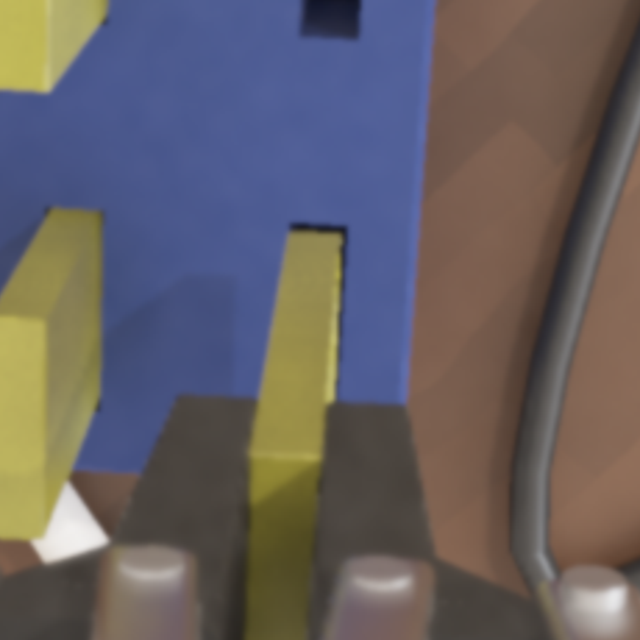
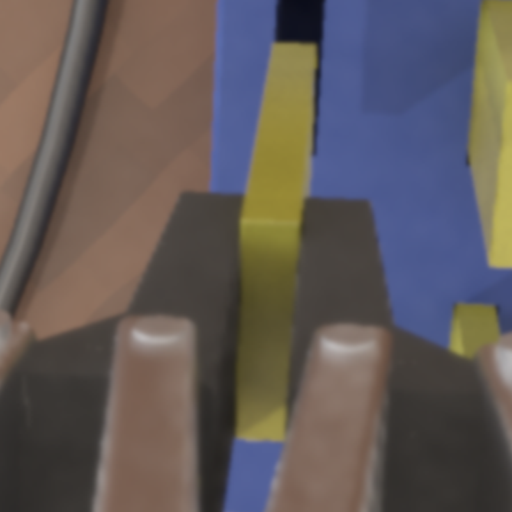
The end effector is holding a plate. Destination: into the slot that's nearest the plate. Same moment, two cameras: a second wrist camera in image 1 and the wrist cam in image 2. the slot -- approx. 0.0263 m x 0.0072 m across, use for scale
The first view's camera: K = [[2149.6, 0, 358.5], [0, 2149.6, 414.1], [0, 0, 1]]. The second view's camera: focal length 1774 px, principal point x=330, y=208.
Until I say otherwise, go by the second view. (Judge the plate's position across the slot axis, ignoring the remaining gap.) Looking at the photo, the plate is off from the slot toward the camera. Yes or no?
No
